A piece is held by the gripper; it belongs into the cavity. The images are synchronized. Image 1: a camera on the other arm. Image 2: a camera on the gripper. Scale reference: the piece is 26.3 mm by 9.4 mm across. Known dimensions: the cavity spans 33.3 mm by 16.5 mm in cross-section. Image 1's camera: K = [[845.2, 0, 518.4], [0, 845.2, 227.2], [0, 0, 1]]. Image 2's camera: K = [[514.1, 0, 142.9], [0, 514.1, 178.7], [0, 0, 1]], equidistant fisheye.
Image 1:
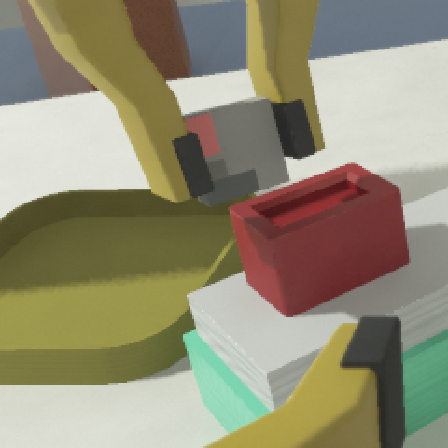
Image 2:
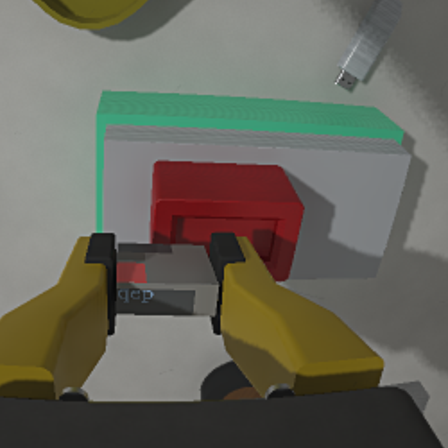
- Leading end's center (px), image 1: [245, 191]
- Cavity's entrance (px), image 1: [315, 197]
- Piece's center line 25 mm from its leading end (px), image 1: [224, 113]
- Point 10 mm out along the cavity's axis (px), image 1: [310, 170]
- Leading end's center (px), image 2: [159, 258]
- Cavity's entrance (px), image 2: [226, 243]
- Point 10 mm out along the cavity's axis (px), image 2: [231, 261]
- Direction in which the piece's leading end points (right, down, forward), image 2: [-0.04, -0.26, 0.97]
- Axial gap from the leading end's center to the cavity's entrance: 0.0102 m
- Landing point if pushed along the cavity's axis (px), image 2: [158, 240]
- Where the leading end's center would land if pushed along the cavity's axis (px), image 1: [252, 220]
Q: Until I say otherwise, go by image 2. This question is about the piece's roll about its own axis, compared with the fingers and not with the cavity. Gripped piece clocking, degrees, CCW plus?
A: -3°
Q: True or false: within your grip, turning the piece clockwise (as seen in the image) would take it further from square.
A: True
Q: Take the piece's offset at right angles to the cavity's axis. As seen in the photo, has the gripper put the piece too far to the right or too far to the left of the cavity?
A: It has put it too far to the left.
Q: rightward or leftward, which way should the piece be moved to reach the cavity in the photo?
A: rightward
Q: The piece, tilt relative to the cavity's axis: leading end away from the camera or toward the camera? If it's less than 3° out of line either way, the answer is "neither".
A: Away
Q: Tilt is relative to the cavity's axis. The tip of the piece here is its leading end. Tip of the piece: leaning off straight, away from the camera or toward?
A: Away
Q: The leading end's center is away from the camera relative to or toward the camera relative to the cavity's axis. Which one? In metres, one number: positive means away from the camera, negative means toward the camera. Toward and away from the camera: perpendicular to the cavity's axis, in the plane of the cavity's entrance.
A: -0.0055
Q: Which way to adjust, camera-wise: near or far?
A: Far.
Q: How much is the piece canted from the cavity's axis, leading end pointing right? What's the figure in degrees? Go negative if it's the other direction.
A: -4
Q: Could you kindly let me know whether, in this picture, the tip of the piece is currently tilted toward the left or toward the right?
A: The tip is tilted toward the left.
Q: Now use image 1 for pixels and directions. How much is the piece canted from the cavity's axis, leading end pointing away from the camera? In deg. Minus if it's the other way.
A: -11
